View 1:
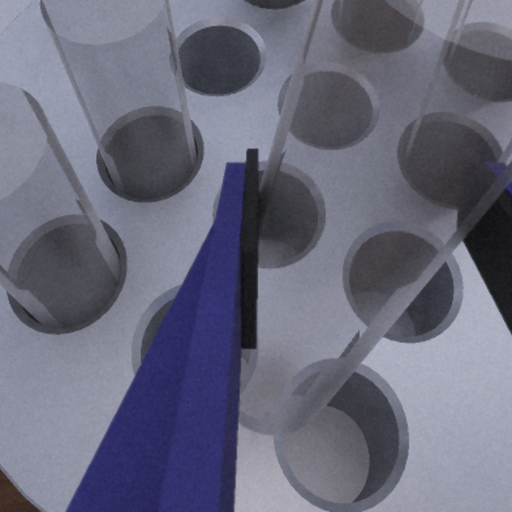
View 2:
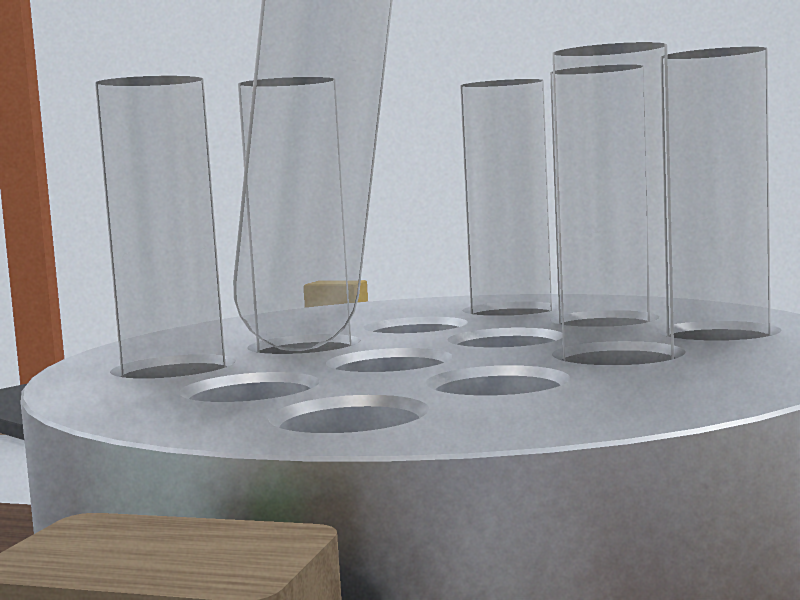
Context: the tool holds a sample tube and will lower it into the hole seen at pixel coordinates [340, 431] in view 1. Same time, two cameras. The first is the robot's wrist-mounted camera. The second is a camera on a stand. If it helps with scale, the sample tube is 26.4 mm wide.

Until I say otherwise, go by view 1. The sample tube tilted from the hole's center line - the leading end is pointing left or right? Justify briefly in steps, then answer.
Leading end at (264, 381)
50 mm back along its center line: (307, 299)
If it were straight, that would be at (264, 325)
The difference has a component of 43.3 px right
At about 5.86 px/mm, that's 43.3 / 5.86 = 7.4 mm
Its top leans asin(7.4 / 50) = 9° that way, so its leading end points left
Final answer: left
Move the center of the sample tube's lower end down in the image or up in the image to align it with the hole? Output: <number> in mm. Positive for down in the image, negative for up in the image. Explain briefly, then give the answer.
Leading end at (264, 381), hole at (340, 431)
Gap along the axis ≈ 10.8 mm
Pushed straight in, it lands at (264, 390)
Its miss has a component of 41.0 px up in the image
Scale that way ≈ 4.76 px/mm
Offset = 41.0 / 4.76 = 8.6 mm
Final answer: 8.6
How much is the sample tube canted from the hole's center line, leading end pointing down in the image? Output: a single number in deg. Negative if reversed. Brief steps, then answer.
Leading end at (264, 381)
50 mm back along its center line: (307, 299)
If it were straight, that would be at (264, 325)
The difference has a component of 27.1 px up in the image
At about 6.1 px/mm, that's 27.1 / 6.1 = 4.4 mm
Its top leans asin(4.4 / 50) = 5° that way, so its leading end points down in the image
Final answer: 5
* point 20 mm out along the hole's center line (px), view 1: (349, 418)
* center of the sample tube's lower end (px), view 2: (290, 348)
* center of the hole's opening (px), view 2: (349, 412)
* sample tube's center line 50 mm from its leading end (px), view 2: (315, 109)
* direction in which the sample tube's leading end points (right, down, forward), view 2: [-0.12, 0.99, 0.11]
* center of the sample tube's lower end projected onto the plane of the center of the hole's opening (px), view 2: (293, 399)
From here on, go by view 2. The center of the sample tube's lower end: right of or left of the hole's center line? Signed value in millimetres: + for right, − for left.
-11.1
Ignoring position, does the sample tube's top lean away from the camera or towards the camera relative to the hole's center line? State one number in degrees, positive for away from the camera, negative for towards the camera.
0
